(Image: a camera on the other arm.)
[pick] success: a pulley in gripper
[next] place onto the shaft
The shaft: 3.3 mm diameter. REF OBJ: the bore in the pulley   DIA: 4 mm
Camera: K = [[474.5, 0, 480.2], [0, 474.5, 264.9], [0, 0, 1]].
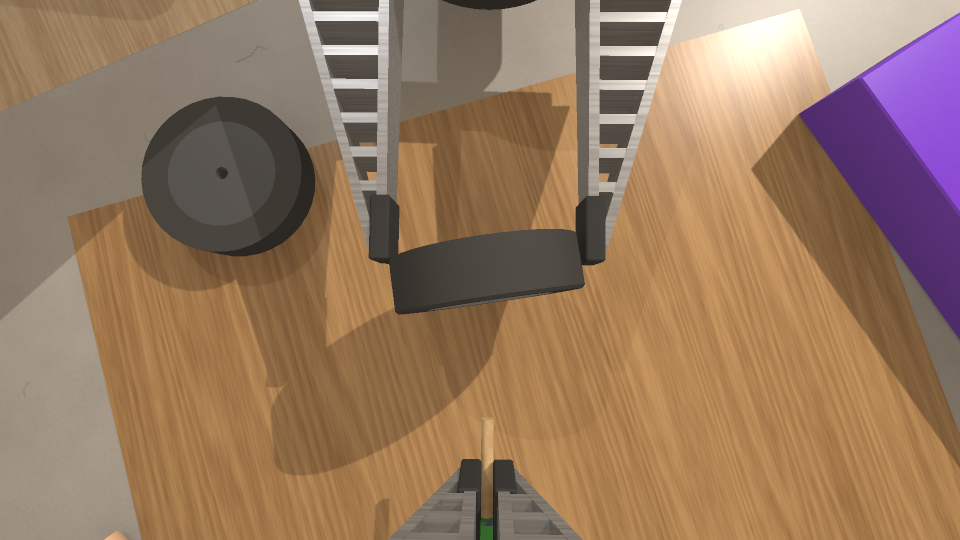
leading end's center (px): (490, 301)
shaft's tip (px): (487, 418)
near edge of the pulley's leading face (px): (490, 299)
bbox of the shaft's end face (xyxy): [481, 417, 493, 419]
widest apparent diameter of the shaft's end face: 12 px
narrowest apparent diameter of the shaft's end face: 3 px
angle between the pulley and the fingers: 8.9°
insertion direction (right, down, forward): [-0.01, 0.99, -0.10]
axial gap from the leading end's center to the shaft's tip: 30.6 mm
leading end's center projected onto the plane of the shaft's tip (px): (489, 417)
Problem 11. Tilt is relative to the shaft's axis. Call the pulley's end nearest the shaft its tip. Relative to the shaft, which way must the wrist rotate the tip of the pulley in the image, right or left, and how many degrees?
Left, 8.8 degrees
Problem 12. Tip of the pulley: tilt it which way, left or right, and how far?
8.8° to the left
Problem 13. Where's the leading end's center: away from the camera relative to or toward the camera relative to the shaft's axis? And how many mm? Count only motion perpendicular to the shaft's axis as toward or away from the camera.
0.9 mm away
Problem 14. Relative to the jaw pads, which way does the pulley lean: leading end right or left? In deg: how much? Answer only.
8.8° right
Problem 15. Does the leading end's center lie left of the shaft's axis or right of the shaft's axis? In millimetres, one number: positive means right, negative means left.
0.5
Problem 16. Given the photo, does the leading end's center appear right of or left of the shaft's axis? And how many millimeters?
0.5 mm right
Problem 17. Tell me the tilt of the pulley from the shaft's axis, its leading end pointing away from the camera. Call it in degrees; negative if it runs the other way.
0.3
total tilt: 8.8°
